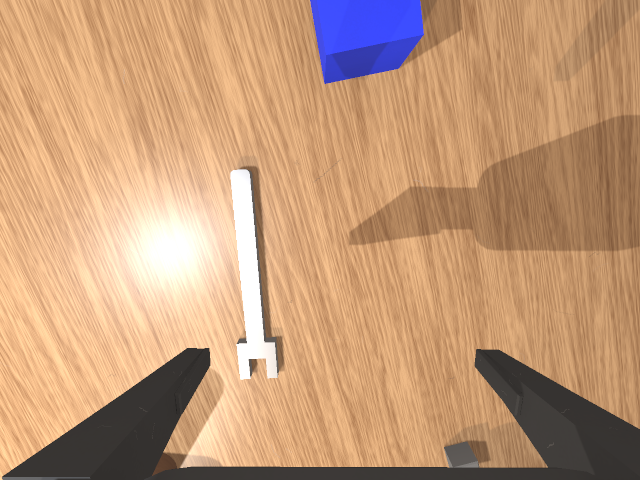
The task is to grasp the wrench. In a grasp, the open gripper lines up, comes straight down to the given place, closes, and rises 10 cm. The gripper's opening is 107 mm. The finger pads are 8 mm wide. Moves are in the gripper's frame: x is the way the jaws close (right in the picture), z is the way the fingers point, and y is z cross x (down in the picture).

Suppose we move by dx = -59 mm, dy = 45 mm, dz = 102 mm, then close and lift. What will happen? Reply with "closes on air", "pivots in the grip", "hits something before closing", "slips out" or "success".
success
